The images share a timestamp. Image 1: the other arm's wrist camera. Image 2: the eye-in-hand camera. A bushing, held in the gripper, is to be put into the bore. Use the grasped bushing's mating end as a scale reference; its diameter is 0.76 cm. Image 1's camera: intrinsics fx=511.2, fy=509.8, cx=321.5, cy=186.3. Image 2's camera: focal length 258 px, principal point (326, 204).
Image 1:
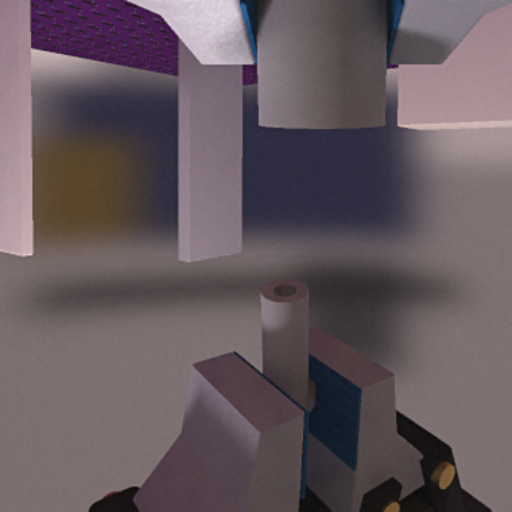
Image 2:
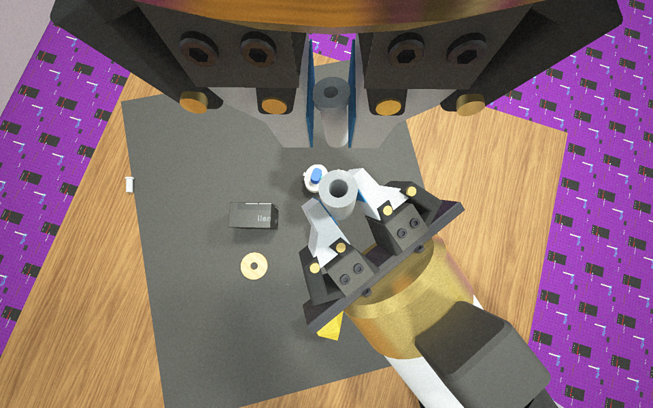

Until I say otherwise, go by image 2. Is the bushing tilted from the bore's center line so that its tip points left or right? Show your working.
Tip at (337, 138)
20 mm back along its center line: (331, 94)
If it were straight, that would be at (336, 101)
The difference has a component of 5.0 px left
At about 3.81 px/mm, that's 5.0 / 3.81 = 1.3 mm
Its back end leans asin(1.3 / 20) = 4° that way, so its tip points right
=> right

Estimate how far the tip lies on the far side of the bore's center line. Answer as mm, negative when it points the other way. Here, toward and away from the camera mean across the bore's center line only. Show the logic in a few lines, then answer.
Image 2: tip at (337, 138), bore at (338, 188)
Image 1: tip at (284, 290), bore at (322, 124)
Let g be the gap along the axis, d the offset away from image 2's camera, and s the offset to the right in image 2
s ≈ 0.2 mm
In image 2 it looks 16.9 mm out along the axis: 0.29 g + 0.96 d = 16.9
In image 1 it looks 26.2 mm out along the axis: 1.0 g - 0.05 d + 0.04 s = 26.2
Solving: g = 26.7 mm, d = 9.5 mm
=> 9.5

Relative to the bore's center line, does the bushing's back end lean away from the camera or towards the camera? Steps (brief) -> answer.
If it were straight, the bushing would be seen about 28° from end-on
It's seen about 34° from end-on
Its back end leans 34 - 28 = 6° away from the camera, so its tip points towards the camera
=> away
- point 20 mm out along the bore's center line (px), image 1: (322, 265)
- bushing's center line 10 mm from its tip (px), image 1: (285, 344)
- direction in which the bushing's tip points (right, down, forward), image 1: [0.01, -0.95, -0.30]
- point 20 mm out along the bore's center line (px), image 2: (337, 171)
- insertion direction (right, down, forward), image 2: [0.05, 0.23, 0.97]
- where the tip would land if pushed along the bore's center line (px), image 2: (338, 167)
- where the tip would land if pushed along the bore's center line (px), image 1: (282, 121)

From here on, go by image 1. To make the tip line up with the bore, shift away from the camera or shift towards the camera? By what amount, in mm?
7.7 mm towards

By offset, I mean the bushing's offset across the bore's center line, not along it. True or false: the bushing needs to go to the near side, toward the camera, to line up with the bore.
True
